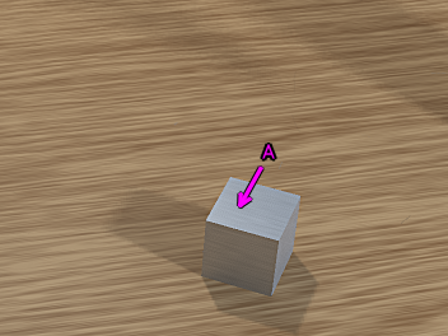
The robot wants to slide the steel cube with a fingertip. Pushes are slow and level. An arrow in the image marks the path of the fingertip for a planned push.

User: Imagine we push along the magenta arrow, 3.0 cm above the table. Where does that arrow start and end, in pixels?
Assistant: From (260, 168) to (240, 205)

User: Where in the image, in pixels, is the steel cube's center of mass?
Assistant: (250, 236)

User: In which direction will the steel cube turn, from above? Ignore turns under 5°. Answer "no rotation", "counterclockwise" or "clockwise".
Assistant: counterclockwise
